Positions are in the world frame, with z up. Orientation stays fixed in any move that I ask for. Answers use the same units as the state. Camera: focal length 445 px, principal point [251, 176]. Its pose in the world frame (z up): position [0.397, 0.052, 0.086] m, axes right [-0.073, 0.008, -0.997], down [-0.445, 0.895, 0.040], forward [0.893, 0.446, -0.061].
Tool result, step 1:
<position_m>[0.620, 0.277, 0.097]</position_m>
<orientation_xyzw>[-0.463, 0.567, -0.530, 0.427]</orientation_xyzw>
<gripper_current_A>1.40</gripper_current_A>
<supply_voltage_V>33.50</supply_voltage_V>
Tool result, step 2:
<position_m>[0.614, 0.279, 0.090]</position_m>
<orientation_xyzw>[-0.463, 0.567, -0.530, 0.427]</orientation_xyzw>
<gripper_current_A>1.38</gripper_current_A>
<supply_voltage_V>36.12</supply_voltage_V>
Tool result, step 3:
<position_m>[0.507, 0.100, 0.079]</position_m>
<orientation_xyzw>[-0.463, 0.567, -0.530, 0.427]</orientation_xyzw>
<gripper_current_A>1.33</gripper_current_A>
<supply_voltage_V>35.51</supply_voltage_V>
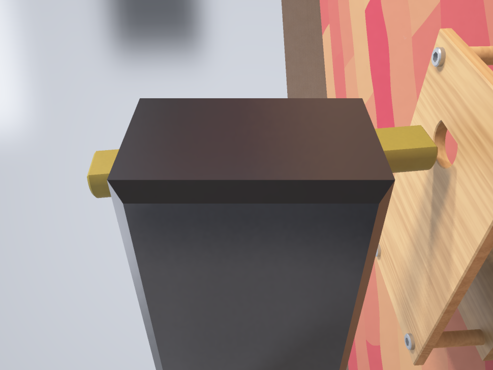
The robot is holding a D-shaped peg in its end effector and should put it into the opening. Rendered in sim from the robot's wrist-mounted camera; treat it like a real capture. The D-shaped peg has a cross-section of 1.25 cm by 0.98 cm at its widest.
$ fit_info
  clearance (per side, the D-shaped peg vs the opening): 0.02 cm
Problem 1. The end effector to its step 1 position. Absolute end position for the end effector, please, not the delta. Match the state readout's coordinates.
[0.620, 0.277, 0.097]

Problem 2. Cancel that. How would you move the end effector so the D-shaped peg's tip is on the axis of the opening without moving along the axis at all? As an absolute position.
[0.508, 0.100, 0.079]
